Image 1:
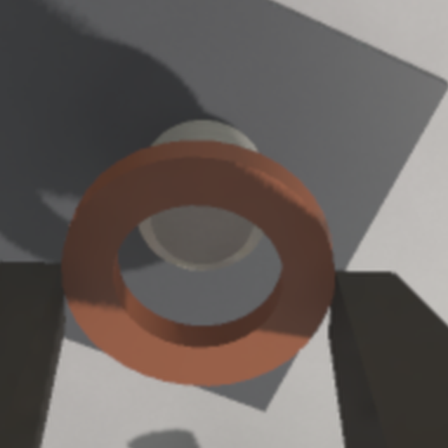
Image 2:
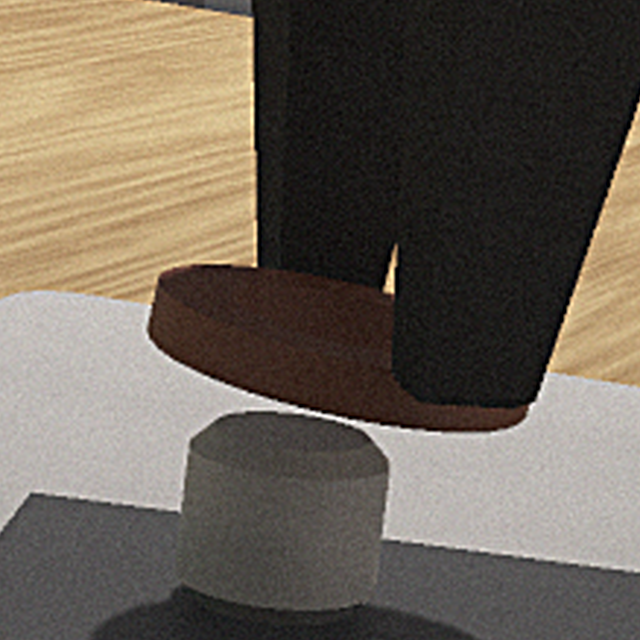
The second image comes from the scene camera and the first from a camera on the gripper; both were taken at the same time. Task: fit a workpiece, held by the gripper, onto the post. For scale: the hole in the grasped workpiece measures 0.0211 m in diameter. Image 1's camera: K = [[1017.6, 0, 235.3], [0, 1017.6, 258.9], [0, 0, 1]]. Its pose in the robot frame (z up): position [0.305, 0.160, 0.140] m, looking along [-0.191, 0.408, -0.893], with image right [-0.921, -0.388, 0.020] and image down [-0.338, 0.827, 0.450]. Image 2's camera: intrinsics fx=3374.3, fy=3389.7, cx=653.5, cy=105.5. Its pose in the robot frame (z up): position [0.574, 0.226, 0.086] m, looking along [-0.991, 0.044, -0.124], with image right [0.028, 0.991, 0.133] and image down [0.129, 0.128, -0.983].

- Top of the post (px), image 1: (202, 217)
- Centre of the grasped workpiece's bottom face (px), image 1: (199, 258)
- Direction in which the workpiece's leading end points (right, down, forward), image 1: [0.02, -0.54, 0.84]
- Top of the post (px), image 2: (293, 430)
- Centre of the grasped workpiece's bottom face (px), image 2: (337, 372)
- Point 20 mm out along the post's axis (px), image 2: (320, 204)
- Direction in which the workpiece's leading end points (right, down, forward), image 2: [-0.24, 0.96, 0.11]
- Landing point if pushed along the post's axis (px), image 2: (330, 432)
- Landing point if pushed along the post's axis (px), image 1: (200, 240)
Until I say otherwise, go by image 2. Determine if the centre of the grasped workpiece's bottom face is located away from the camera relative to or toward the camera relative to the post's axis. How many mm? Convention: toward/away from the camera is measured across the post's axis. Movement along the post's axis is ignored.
Away, 0.9 mm
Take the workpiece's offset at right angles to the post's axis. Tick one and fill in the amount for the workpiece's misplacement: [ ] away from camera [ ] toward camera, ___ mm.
Away from camera, 0.9 mm
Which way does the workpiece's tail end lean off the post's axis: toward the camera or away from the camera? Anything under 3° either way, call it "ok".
ok
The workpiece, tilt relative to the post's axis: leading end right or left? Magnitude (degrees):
Left, 6°
